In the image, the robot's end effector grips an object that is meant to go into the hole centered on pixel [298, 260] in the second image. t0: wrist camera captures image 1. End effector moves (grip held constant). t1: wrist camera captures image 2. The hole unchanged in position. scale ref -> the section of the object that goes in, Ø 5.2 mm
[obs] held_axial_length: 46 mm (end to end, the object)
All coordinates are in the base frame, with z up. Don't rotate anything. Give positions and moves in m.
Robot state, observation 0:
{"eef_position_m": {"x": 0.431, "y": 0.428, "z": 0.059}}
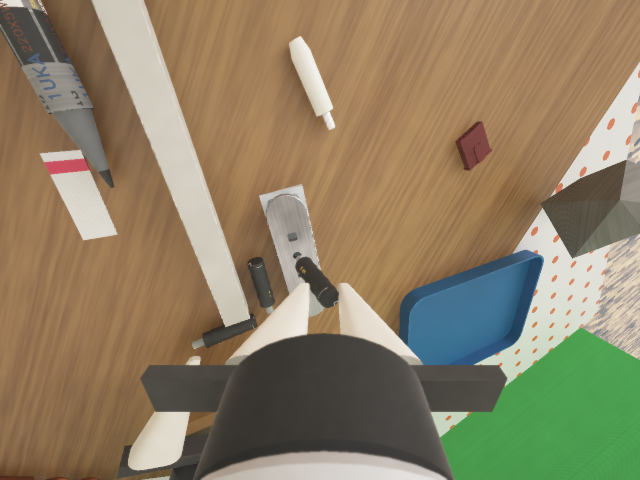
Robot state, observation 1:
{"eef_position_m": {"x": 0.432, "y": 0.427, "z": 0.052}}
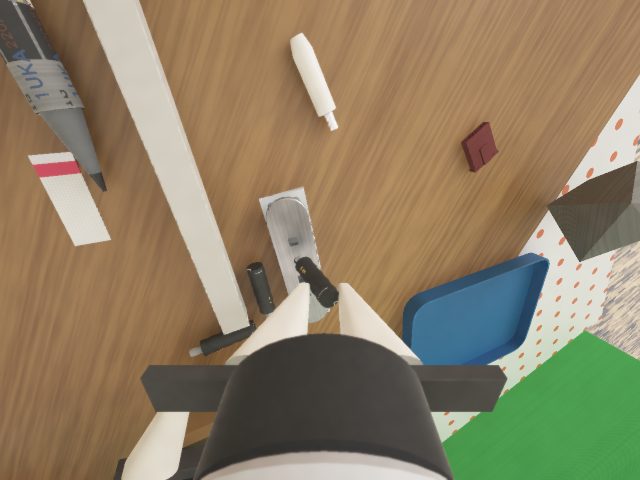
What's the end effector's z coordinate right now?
0.052

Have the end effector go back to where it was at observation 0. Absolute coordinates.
{"x": 0.431, "y": 0.428, "z": 0.059}

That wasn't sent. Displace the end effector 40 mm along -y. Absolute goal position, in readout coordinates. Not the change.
{"x": 0.432, "y": 0.387, "z": 0.052}
